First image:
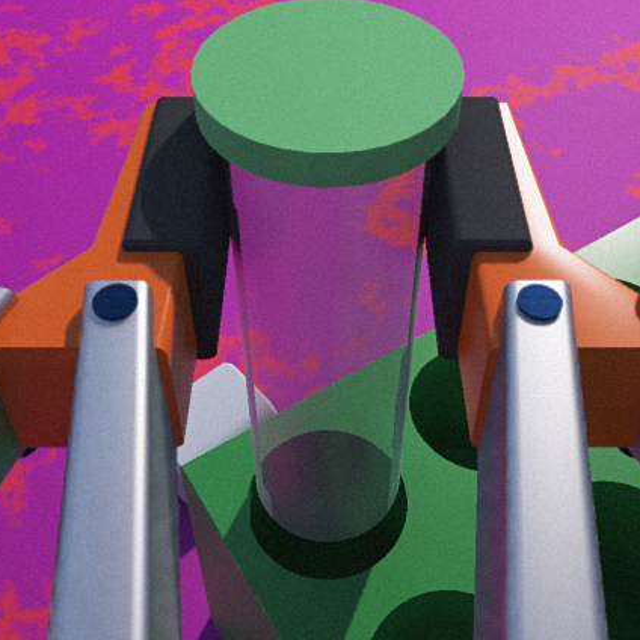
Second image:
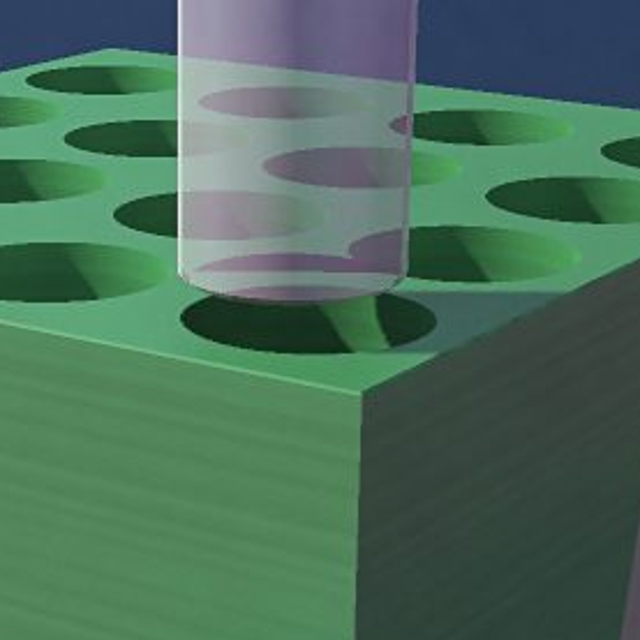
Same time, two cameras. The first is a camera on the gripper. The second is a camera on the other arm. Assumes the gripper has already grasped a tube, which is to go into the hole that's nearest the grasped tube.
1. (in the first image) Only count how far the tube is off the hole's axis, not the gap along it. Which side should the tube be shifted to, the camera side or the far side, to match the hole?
The camera side, 2 mm.
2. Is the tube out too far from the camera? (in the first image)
Yes
